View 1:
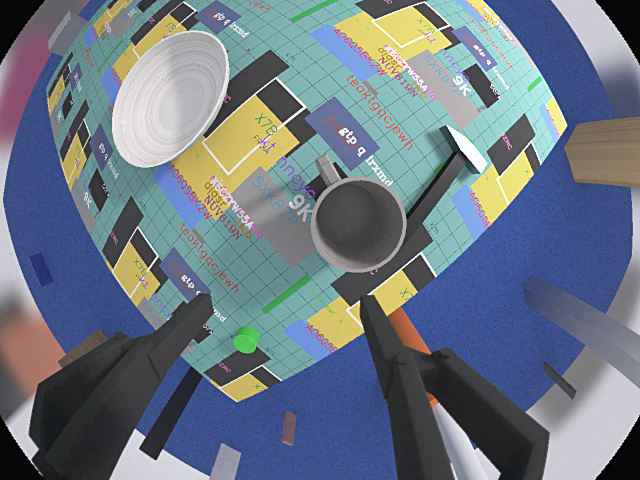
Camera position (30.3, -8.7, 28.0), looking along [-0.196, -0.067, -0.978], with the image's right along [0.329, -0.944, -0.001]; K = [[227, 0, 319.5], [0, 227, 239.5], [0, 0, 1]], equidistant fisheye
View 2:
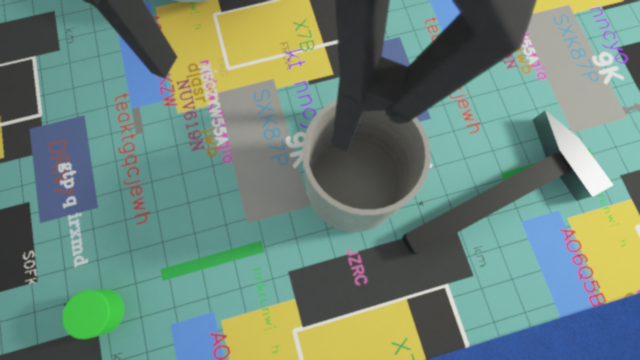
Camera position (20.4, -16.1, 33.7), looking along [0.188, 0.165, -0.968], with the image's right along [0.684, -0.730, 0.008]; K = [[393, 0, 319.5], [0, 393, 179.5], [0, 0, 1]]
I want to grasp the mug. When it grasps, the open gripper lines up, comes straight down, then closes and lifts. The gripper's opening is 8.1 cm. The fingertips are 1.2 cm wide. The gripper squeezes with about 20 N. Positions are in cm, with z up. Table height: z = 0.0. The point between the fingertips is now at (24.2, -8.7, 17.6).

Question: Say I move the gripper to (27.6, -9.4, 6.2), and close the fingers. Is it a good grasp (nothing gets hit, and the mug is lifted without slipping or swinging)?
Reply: Yes.
